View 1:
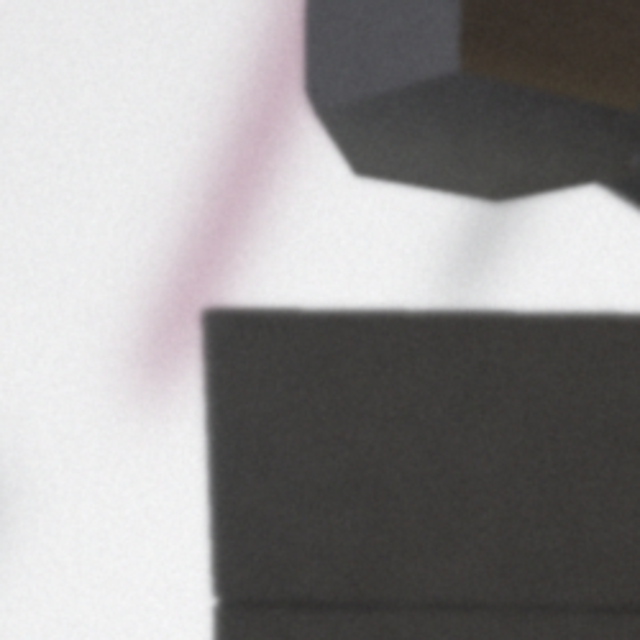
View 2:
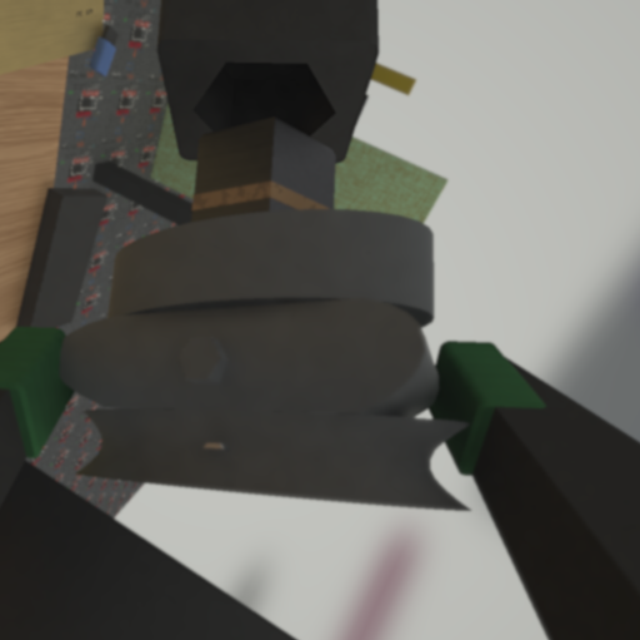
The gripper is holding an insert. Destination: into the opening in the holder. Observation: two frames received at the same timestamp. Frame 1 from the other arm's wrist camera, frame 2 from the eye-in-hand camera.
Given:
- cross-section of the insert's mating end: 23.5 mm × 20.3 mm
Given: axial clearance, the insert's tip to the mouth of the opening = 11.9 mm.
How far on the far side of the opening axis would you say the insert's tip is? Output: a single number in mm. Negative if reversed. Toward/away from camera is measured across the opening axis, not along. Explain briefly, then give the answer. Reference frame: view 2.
View 2: tip at [262, 163], opening at [264, 111]
View 1: tip at [481, 148], opening at [478, 352]
Let g be the gap along the axis, d the offset away from view 2's camera, and s the offset to the right in view 2
s ≈ 0.0 mm
In view 2 it looks 7.3 mm out along the axis: 0.78 g + 0.62 d = 7.3
In view 1 it looks 12.3 mm out along the axis: 0.99 g - 0.16 d = 12.3
Solving: g = 11.9 mm, d = -3.2 mm
Answer: -3.2
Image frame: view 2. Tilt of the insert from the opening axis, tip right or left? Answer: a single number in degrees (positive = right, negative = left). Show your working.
Tip at [262, 163]
50 mm back along its center line: [241, 488]
If it were straight, that would be at [252, 489]
The difference has a component of 10.8 px left
At about 7.22 px/mm, that's 10.8 / 7.22 = 1.5 mm
Its tail end leans asin(1.5 / 50) = 2° that way, so its tip points right
Answer: 2
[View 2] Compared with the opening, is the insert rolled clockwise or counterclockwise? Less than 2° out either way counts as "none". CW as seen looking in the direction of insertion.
counterclockwise
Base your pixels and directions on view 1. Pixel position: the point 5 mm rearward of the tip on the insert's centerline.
[485, 62]
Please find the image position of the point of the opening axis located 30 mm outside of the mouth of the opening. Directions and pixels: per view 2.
[258, 278]
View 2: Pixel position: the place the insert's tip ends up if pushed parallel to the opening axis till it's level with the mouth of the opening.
[264, 97]
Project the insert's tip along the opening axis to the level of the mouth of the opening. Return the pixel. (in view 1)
[478, 343]
